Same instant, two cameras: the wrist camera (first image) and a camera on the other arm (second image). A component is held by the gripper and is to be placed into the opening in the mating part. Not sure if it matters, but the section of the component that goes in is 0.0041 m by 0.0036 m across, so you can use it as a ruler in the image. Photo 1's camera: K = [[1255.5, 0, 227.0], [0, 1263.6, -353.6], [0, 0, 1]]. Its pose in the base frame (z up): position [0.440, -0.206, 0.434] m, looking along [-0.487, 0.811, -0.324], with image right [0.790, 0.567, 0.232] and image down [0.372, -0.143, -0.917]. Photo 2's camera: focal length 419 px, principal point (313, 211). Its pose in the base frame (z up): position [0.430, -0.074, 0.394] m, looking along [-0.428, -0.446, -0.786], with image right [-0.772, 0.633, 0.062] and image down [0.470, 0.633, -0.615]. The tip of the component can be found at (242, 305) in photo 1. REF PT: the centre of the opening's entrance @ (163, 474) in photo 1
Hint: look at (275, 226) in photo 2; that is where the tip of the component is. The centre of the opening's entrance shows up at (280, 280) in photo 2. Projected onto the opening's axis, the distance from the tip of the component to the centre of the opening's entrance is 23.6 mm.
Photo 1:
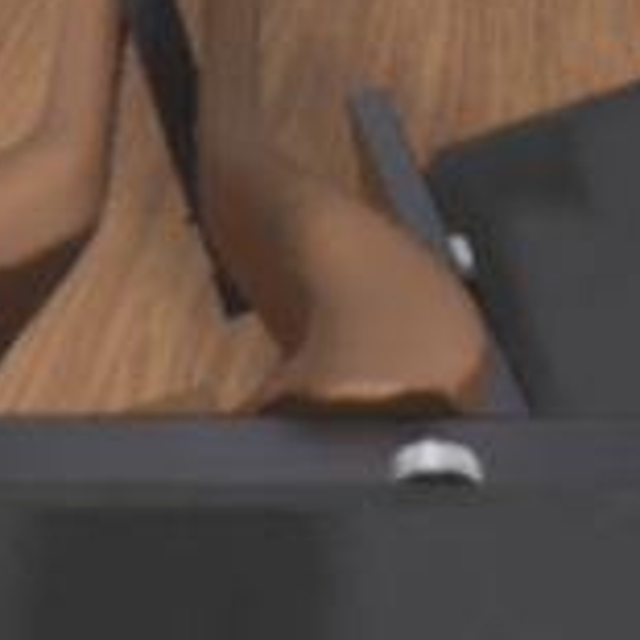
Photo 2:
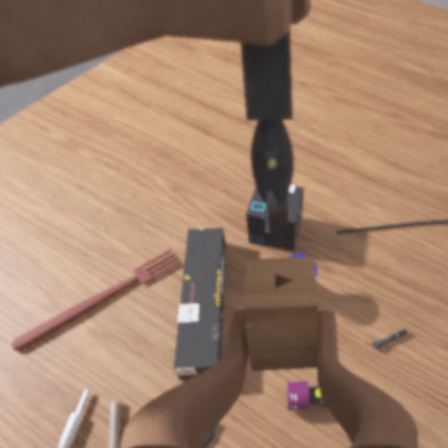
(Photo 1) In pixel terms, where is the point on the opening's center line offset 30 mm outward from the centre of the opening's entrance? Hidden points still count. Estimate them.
(153, 285)

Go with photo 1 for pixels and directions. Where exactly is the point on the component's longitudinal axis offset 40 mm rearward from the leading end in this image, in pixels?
(155, 26)

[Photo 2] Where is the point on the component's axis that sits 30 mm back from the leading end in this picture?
(266, 52)

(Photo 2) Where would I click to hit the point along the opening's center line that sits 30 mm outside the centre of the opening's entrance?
(275, 171)

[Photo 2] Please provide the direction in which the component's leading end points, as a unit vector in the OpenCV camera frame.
[0.01, 0.90, 0.43]

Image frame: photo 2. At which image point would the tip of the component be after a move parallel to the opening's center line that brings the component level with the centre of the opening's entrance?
(280, 311)

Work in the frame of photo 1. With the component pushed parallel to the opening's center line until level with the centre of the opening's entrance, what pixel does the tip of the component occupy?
(243, 449)

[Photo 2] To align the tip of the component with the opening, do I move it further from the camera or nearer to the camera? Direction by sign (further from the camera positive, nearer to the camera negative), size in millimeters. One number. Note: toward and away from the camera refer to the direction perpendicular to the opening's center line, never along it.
9.0

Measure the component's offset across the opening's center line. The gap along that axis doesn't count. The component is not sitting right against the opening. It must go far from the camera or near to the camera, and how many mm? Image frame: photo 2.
Far from the camera, by 9.0 mm.

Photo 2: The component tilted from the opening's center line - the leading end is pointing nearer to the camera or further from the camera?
Nearer

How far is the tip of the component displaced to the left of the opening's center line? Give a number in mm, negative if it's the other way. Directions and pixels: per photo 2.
0.5

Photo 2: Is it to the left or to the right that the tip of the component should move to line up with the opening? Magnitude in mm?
Right, 0.5 mm
